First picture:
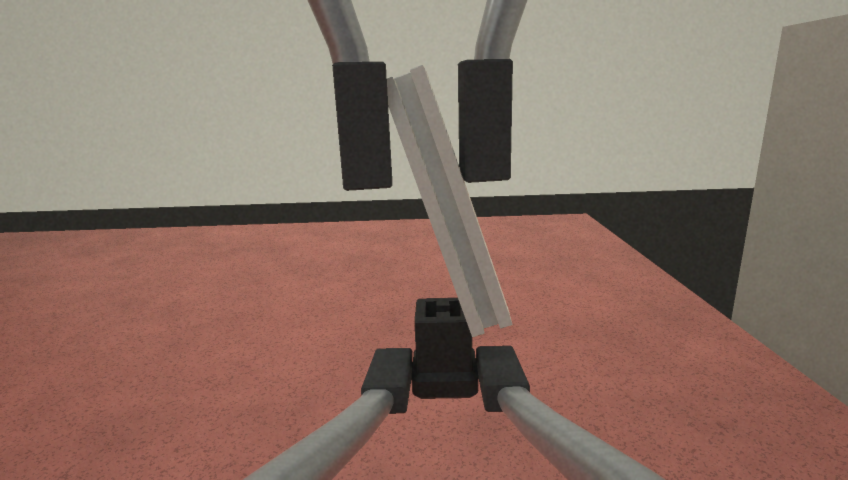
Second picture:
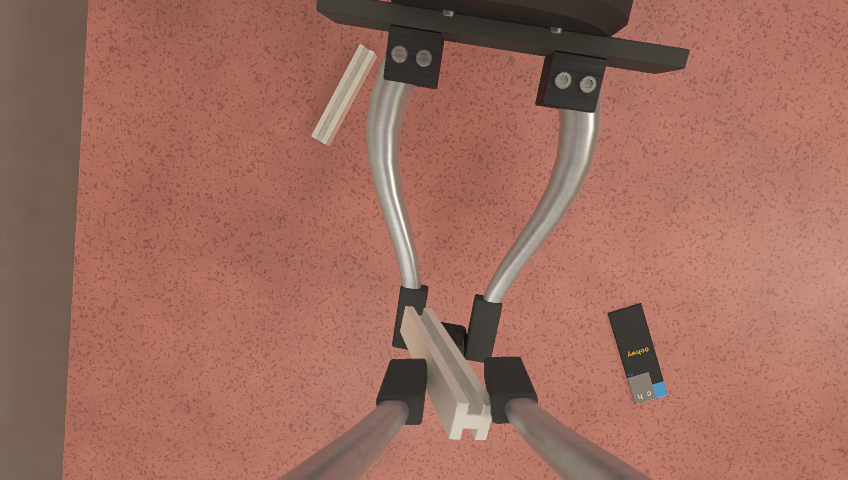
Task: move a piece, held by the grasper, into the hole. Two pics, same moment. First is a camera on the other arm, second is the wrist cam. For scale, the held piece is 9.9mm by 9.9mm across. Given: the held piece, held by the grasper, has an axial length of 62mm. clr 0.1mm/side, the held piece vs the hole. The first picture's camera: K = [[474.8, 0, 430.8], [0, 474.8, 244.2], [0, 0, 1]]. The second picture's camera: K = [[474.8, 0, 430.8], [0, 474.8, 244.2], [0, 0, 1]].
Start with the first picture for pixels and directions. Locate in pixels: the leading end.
(491, 323)
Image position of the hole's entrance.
(443, 308)
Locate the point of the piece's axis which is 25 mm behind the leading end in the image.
(457, 229)
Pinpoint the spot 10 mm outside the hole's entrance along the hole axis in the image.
(442, 275)
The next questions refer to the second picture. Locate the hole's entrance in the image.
(440, 362)
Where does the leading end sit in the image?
(415, 319)
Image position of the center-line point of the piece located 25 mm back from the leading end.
(433, 351)
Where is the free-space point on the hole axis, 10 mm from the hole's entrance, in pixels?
(440, 372)
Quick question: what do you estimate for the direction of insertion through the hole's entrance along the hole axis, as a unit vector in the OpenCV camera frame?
[0.04, -0.11, 0.99]
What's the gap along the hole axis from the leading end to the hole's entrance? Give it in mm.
2.8 mm
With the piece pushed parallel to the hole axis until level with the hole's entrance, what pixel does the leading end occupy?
(416, 317)
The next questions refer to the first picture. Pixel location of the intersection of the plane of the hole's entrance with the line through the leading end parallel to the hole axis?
(491, 333)
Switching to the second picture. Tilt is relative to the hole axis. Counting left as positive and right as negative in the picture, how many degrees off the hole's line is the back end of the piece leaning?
-17.9°
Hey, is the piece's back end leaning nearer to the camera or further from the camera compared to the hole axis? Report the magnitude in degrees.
Further, 6.5°
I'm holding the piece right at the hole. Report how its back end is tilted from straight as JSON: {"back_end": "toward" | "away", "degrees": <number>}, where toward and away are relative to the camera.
{"back_end": "away", "degrees": 6.5}
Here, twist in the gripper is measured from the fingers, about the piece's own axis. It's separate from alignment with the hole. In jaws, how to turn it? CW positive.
-14.9°
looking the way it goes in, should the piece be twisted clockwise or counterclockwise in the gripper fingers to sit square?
counterclockwise
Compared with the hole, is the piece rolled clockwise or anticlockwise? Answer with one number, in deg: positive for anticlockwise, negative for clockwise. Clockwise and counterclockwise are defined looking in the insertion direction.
-2.1
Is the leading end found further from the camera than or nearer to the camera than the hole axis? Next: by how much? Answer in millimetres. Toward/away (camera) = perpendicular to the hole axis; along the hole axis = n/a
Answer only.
Nearer, 15.6 mm
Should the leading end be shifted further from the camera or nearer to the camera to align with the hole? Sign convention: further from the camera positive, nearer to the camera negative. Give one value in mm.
+15.6
